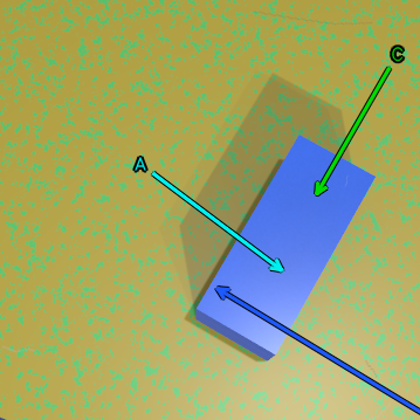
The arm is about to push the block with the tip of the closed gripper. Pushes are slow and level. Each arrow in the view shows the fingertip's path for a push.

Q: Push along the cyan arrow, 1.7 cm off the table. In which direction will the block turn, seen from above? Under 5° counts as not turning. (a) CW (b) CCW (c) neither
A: b
